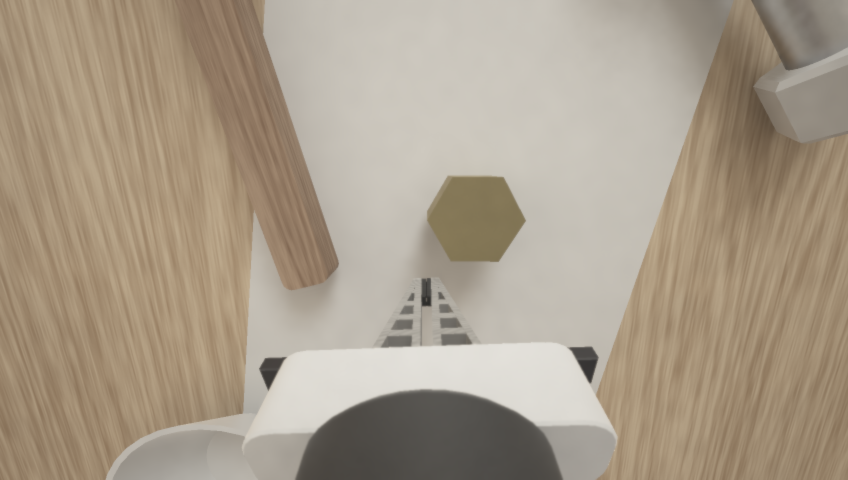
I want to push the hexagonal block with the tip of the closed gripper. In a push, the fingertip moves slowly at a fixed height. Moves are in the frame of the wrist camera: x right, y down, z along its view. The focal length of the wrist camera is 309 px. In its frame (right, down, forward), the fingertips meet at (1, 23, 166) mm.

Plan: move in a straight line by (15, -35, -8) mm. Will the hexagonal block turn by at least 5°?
Yes

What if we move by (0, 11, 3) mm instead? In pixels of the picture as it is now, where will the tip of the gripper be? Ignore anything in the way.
(426, 302)
